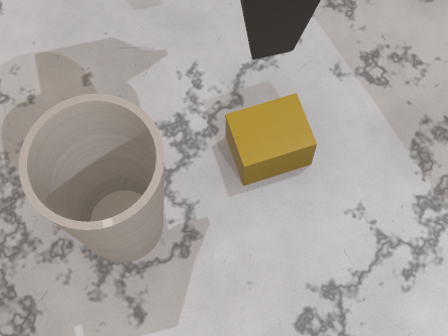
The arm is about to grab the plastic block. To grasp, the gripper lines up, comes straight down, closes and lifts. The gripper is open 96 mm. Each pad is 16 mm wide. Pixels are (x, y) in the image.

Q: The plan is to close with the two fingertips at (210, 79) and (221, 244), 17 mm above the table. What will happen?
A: It slips out as the fingers close.
